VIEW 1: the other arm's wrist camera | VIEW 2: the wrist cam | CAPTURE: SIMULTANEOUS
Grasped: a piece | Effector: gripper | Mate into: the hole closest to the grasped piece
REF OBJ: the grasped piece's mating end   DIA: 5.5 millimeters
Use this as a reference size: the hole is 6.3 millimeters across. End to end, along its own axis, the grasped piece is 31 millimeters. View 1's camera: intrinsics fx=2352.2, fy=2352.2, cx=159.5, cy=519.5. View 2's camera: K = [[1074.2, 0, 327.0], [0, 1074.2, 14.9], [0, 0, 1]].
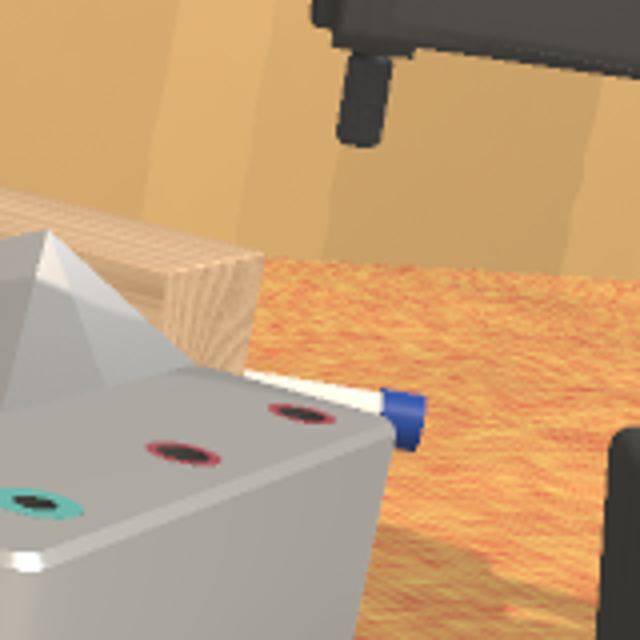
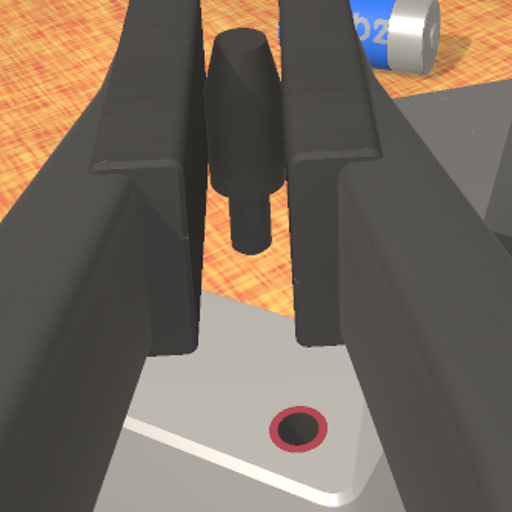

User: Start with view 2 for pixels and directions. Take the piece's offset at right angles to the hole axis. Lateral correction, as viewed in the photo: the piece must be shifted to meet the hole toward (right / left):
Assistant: Right
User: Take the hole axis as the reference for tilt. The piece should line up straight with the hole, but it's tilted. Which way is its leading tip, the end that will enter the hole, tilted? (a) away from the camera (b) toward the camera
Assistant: b
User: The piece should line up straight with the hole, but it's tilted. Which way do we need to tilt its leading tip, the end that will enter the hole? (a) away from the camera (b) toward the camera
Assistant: a
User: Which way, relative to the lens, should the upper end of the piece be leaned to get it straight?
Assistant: Toward the lens
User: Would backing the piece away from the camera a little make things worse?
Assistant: Yes
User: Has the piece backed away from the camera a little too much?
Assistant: Yes
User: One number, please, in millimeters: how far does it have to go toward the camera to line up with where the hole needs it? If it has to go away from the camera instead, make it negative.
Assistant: +0.7 mm
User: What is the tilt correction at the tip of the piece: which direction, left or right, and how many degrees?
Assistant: Right, 1.7°
